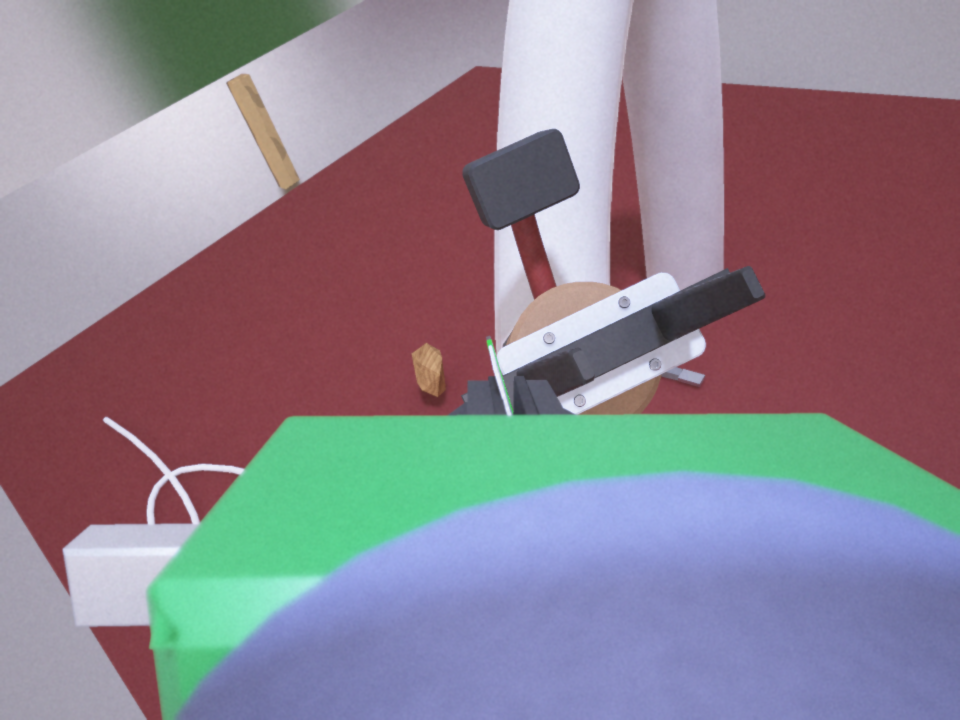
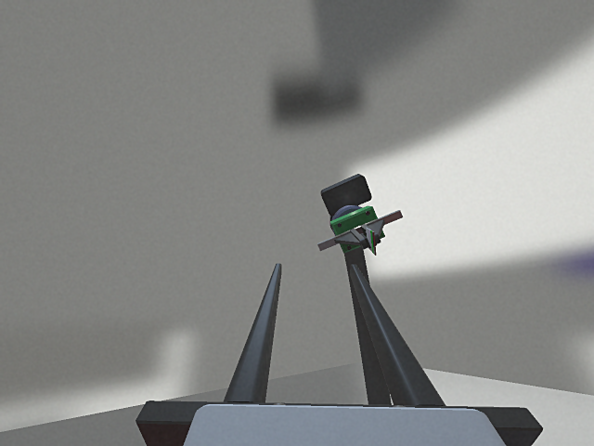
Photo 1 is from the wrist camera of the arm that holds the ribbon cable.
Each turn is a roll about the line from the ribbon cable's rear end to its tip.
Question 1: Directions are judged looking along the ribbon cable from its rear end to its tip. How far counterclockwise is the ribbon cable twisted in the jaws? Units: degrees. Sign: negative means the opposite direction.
17

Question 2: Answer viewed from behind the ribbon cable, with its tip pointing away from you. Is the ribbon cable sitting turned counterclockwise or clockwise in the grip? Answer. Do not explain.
Counterclockwise

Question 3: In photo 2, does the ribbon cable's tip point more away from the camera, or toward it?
Toward
